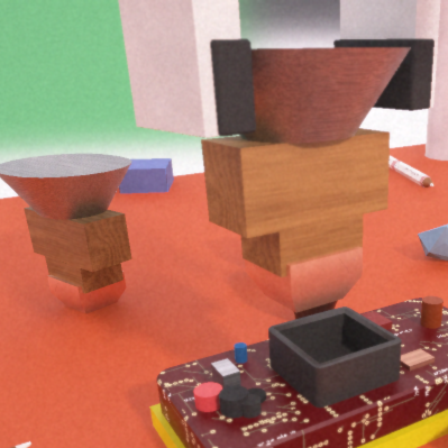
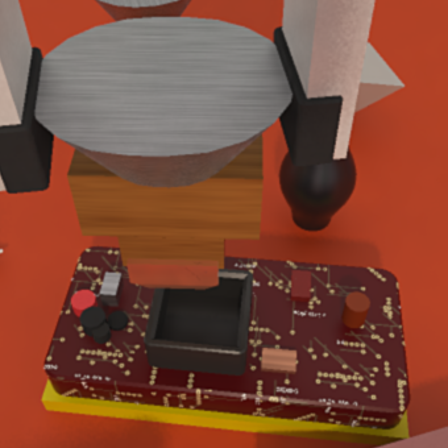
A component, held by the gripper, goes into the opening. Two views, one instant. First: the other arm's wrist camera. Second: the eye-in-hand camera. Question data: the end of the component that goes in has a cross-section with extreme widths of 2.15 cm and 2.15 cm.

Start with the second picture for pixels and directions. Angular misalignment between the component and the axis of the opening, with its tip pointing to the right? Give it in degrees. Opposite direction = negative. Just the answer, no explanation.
0
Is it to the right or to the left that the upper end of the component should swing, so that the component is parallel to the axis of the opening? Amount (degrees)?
0 degrees
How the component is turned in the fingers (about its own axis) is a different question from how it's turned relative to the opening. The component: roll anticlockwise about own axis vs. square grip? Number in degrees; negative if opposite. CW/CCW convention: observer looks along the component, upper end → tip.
-9
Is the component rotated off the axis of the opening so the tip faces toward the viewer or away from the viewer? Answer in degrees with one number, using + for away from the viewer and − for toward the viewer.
-1
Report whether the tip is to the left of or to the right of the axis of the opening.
Left
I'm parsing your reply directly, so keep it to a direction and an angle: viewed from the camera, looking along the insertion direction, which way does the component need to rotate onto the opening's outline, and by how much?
clockwise 4°
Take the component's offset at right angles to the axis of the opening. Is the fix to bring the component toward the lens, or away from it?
Toward the lens, 6 mm.
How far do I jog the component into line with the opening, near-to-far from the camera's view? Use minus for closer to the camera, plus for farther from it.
-6 mm
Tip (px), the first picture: (303, 297)
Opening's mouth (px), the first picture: (333, 333)
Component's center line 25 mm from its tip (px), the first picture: (300, 201)
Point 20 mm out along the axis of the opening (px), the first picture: (333, 262)
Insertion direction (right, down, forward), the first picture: [0.00, 0.90, 0.43]
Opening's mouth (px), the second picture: (200, 305)
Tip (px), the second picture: (178, 266)
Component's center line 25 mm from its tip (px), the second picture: (172, 199)
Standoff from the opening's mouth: 10 mm
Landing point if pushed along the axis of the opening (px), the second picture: (181, 288)
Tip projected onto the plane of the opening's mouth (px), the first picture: (304, 331)
